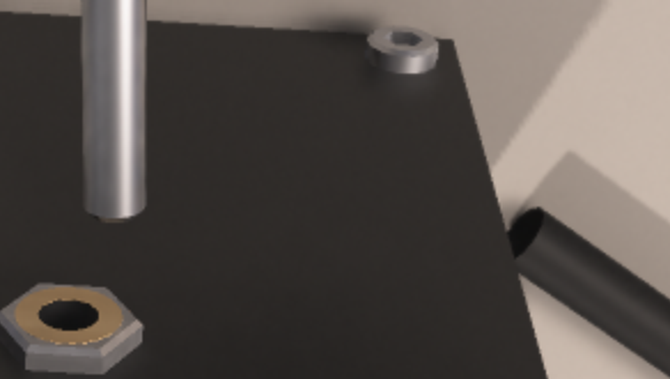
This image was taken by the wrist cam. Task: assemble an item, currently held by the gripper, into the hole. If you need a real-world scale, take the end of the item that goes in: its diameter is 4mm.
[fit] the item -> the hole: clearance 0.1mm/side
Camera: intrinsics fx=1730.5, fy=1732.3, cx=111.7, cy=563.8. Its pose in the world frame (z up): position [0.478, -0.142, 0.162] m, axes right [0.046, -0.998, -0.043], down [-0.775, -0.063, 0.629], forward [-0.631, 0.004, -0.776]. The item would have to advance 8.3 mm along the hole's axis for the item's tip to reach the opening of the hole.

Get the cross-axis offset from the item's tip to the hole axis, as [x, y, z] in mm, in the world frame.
[0.0, 2.8, -0.8]
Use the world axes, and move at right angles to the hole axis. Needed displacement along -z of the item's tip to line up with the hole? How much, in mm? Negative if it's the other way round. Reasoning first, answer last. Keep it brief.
Move right ≈ -2.8 mm, along [0.00, -1.00, -0.03]
Move to the far side ≈ 0.8 mm, along [0.00, 0.03, -1.00]
z: -2.8 × -0.03 + 0.8 × -1.0 = -0.7 mm
Answer: +0.7
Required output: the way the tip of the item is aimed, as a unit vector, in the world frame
[-1.00, -0.05, 0.08]
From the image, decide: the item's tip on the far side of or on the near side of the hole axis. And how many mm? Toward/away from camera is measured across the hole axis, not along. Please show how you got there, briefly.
Tip at (114, 214), hole at (68, 315)
Gap along the axis ≈ 8.3 mm
Pushed straight in, it lands at (108, 323)
Its miss has a component of 6.4 px to the near side
Scale that way ≈ 7.62 px/mm
Offset = 6.4 / 7.62 = 0.8 mm
Answer: near side, 0.8 mm
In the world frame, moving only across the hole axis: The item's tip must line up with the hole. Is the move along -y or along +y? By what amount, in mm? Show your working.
Move right ≈ -2.8 mm, along [0.00, -1.00, -0.03]
Move to the far side ≈ 0.8 mm, along [0.00, 0.03, -1.00]
y: -2.8 × -1.0 + 0.8 × 0.03 = 2.8 mm
Answer: +y, 2.8 mm
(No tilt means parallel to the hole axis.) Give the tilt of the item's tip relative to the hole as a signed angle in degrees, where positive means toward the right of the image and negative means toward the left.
+3°
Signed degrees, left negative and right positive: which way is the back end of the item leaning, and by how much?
-3°
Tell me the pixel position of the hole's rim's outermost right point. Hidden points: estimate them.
(99, 316)
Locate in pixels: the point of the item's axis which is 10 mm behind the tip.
(113, 63)
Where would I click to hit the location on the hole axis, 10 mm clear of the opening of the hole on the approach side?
(73, 182)
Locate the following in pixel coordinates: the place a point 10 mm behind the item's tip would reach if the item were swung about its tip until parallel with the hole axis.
(122, 68)
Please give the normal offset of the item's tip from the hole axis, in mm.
2.9 mm
